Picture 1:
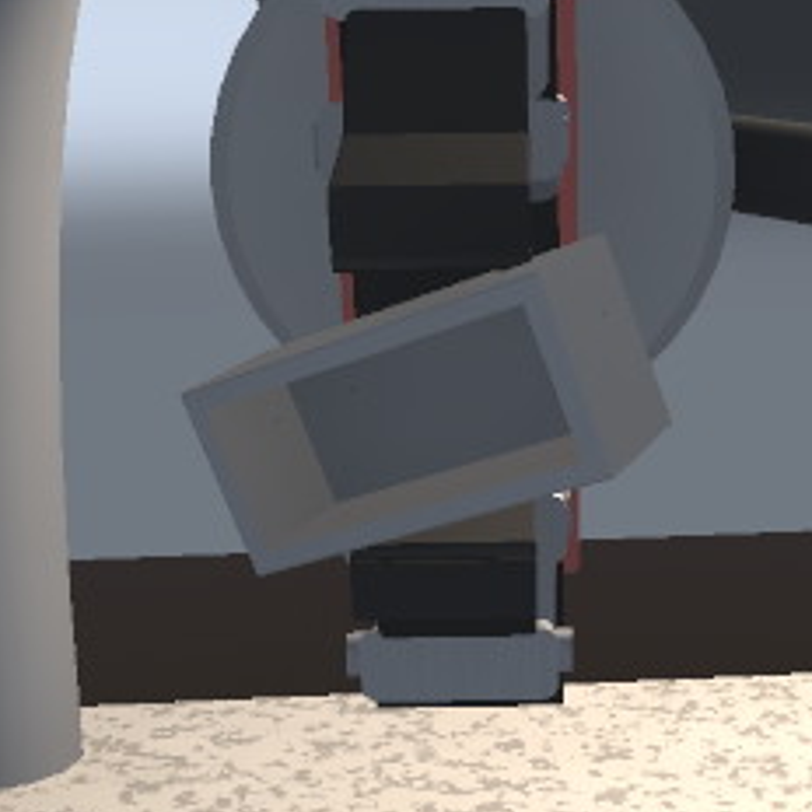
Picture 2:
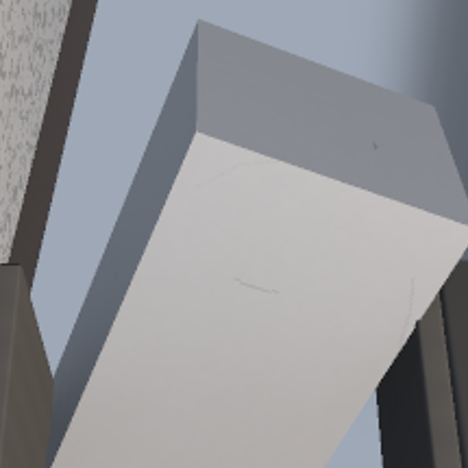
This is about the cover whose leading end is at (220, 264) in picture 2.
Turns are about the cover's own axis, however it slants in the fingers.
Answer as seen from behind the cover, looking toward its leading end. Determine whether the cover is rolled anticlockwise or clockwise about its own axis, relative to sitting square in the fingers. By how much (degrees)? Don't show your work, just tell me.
21.4° clockwise

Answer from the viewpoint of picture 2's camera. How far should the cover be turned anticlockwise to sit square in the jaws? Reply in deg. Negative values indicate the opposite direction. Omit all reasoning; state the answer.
21.4

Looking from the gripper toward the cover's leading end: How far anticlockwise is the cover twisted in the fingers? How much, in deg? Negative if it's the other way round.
-21.4

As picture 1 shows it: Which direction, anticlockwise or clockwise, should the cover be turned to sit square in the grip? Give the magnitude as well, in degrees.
21.4° clockwise
